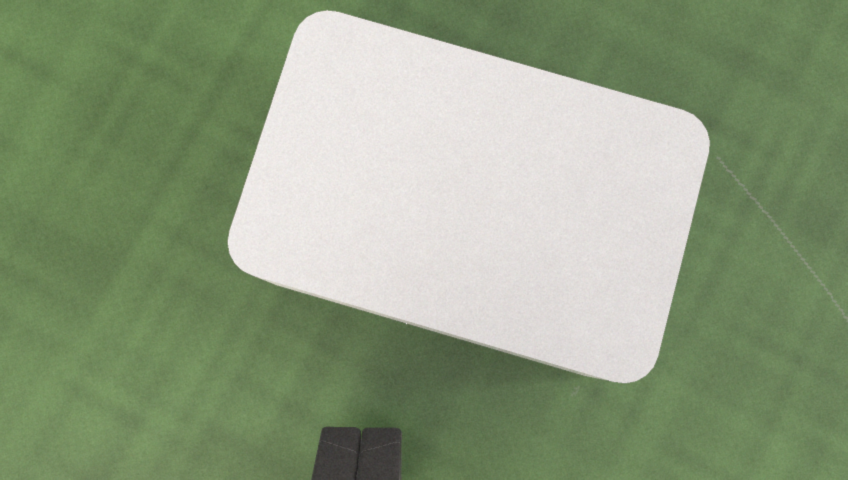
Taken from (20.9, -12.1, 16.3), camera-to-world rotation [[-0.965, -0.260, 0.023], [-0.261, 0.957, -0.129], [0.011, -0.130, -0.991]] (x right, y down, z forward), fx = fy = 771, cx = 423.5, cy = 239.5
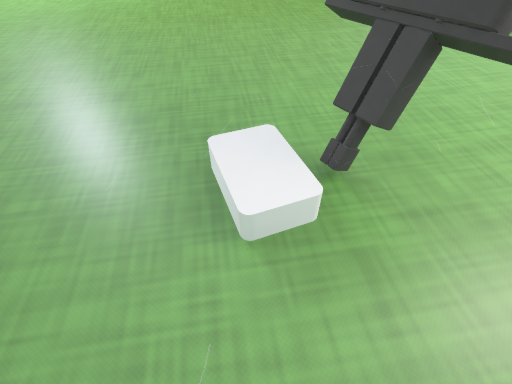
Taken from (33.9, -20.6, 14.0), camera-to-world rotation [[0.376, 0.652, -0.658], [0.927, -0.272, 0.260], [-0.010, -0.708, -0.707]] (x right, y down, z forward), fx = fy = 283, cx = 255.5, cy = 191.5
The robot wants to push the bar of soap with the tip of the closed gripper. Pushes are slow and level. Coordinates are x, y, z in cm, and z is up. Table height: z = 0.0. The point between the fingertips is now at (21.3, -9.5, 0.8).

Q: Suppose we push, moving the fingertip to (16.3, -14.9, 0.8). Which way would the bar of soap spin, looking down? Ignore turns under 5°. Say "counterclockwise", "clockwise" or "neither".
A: counterclockwise

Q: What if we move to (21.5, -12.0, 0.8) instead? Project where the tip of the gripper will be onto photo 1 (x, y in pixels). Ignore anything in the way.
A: (384, 338)

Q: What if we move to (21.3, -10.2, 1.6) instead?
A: (368, 438)
